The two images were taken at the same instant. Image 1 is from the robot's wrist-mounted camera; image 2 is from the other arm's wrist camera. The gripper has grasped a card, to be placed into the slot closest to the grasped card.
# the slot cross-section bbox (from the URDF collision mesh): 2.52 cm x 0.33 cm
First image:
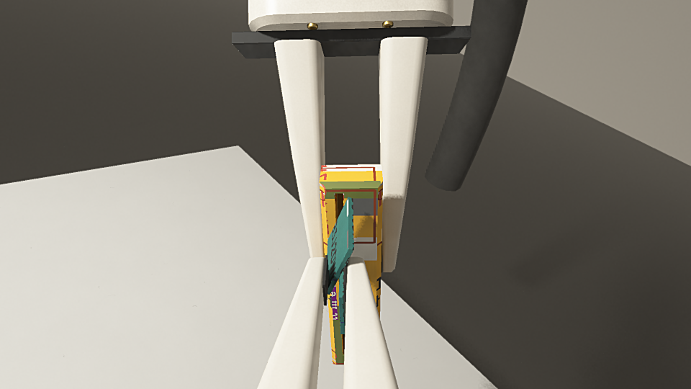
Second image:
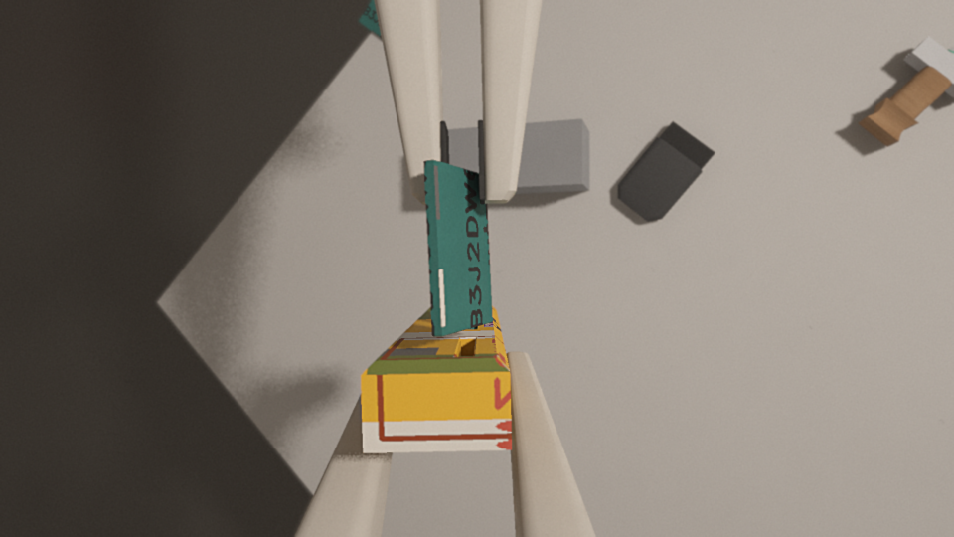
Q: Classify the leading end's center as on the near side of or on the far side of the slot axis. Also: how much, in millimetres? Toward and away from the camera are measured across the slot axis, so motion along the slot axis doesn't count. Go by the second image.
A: 2.1 mm to the near side
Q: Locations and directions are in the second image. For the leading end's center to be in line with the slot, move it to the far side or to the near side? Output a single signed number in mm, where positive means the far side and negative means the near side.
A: +2.1
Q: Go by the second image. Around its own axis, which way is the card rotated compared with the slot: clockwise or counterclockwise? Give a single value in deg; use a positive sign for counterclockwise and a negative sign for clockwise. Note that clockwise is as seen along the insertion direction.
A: -23
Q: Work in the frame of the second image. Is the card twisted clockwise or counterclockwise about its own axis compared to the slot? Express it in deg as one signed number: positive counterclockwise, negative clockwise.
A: -23
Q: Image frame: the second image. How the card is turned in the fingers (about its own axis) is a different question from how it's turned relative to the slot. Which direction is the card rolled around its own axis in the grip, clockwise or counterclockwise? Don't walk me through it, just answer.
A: Clockwise
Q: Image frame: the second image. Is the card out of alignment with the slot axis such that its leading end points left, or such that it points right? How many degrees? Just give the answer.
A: 1° right
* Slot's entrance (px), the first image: (340, 218)
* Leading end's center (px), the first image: (339, 219)
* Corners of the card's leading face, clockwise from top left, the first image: (348, 196), (352, 198), (332, 240), (327, 239)
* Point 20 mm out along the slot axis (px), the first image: (338, 248)
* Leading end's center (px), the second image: (465, 328)
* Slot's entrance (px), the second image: (466, 345)
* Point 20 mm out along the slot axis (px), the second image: (463, 247)
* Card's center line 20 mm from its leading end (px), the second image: (460, 228)
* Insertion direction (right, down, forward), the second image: [0.03, 1.00, 0.04]
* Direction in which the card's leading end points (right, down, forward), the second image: [0.05, 1.00, 0.03]
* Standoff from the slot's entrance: 3.7 mm
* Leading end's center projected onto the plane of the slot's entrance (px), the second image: (465, 347)
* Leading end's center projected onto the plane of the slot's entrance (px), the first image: (340, 214)
